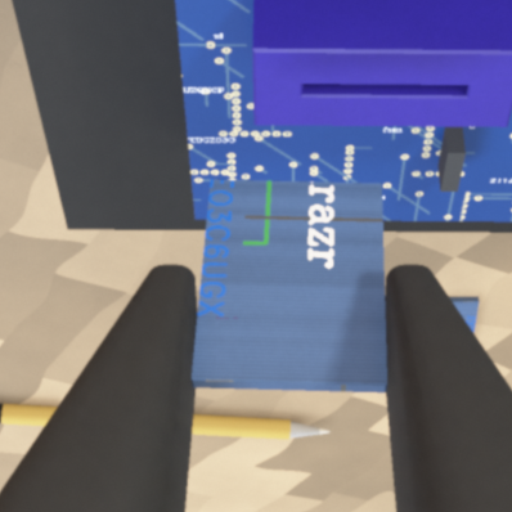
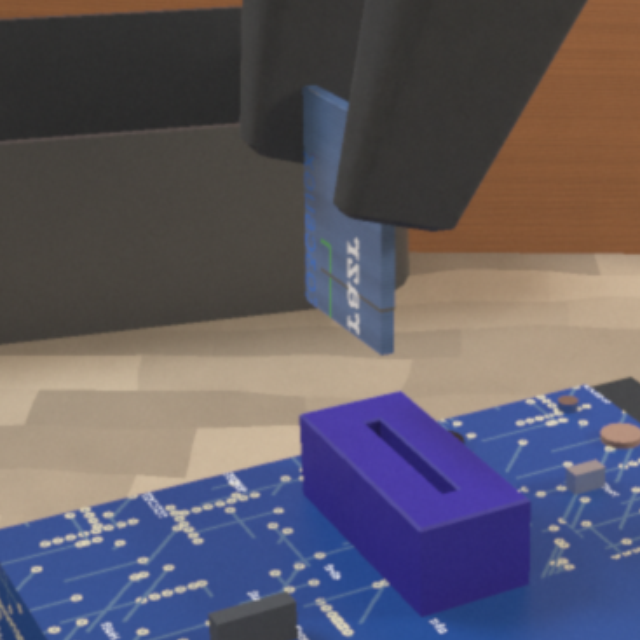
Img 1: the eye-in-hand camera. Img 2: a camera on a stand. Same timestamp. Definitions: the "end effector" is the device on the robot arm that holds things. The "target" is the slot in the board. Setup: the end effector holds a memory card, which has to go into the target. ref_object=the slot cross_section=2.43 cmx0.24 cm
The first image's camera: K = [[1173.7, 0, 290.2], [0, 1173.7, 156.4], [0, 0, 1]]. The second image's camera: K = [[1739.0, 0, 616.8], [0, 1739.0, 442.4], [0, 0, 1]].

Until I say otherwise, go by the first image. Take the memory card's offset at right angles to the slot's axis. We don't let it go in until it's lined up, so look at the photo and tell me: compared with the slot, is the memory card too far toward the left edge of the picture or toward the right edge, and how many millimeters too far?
Toward the left edge, 13.3 mm

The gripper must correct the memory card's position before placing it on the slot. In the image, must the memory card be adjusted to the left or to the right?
To the right

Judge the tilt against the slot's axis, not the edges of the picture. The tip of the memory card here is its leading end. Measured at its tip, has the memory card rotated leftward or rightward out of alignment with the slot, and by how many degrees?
Rightward, 2°

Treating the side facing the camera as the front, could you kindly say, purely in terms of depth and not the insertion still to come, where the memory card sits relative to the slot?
Behind it

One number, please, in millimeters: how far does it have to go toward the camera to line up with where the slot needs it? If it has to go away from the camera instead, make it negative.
+1.9 mm

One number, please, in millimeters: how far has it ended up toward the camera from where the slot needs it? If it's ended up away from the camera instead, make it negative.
-1.9 mm

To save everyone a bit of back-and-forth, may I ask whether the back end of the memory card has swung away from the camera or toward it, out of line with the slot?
Toward

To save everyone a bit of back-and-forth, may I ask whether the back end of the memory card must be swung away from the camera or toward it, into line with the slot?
Away

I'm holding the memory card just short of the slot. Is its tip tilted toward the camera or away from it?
Away from the camera.
